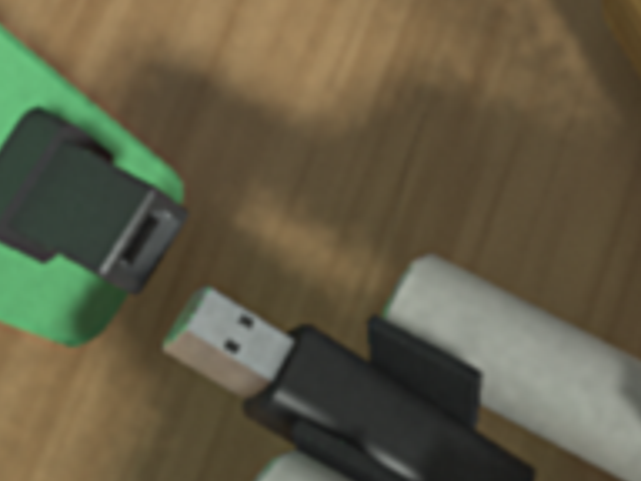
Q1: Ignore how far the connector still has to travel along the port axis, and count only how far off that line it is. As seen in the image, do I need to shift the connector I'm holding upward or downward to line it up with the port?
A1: upward
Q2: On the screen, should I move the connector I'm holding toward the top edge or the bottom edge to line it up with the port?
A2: top
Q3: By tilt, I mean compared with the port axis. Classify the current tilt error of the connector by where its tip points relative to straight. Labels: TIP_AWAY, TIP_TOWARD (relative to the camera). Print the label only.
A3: TIP_TOWARD
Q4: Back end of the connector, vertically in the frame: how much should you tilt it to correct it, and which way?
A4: 4°, up
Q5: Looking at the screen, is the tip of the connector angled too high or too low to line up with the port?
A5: Too high
